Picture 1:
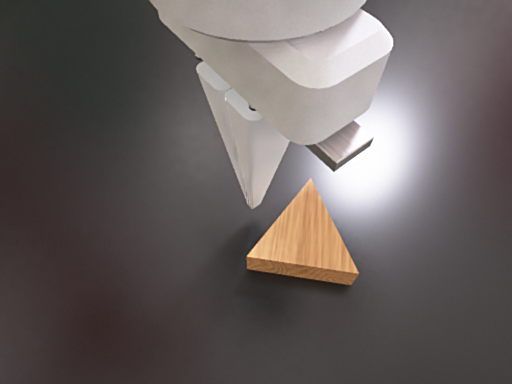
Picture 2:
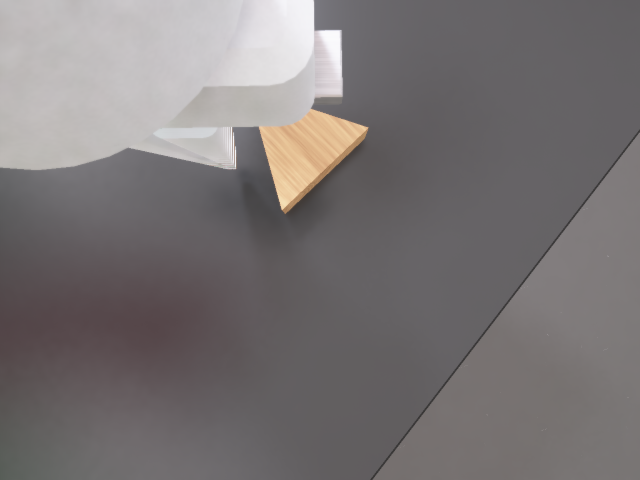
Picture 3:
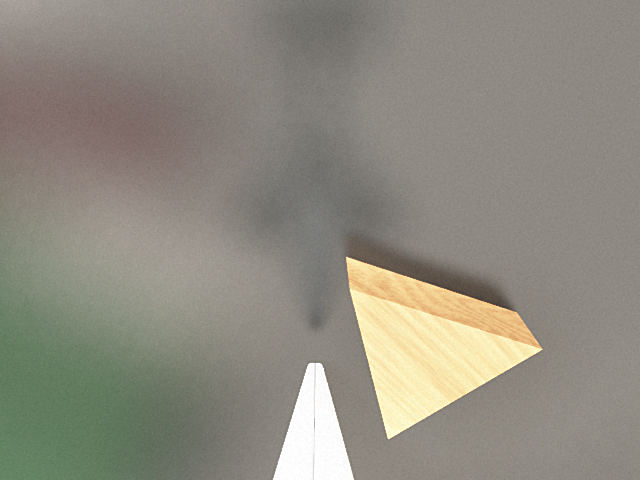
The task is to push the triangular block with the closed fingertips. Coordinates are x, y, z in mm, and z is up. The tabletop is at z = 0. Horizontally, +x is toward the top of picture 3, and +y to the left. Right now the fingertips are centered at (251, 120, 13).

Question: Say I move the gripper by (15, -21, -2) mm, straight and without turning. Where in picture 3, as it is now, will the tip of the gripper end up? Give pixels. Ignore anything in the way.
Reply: (375, 330)

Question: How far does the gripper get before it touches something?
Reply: About 17 mm

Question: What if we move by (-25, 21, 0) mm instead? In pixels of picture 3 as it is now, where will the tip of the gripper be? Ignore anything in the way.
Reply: (259, 418)
